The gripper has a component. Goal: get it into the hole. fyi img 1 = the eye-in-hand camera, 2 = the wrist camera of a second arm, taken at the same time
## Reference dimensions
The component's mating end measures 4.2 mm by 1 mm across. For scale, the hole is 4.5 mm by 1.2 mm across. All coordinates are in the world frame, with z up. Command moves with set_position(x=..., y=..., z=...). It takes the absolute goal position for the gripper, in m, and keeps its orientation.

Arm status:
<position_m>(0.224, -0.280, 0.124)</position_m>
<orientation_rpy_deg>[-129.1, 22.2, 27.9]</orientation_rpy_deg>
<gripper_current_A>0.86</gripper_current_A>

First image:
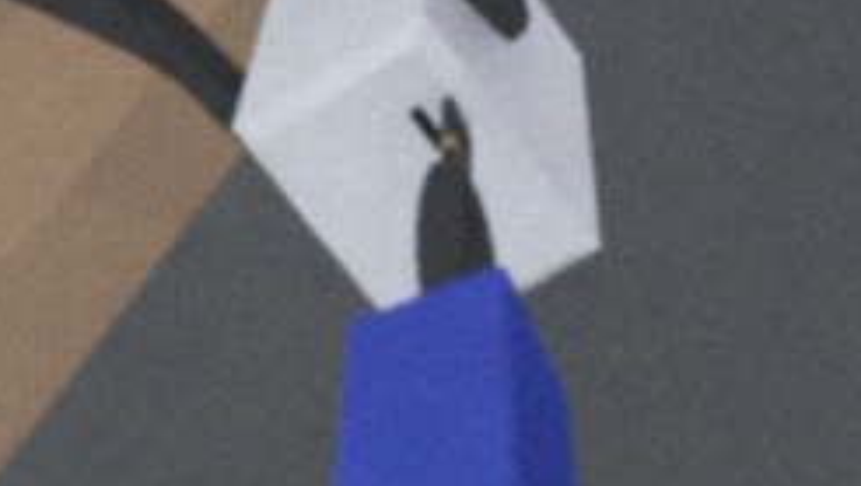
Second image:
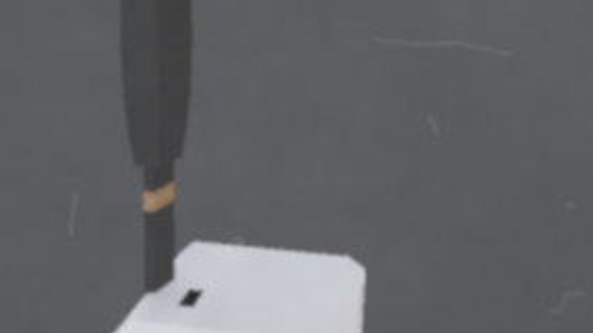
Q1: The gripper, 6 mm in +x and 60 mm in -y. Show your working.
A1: Now at (0.224, -0.280, 0.124)
Move by (0.006, -0.060, 0.000)
x: 0.224 + 0.006 = 0.230
y: -0.280 - 0.060 = -0.340
z: 0.124 + 0.000 = 0.124
So: set_position(x=0.230, y=-0.340, z=0.124)
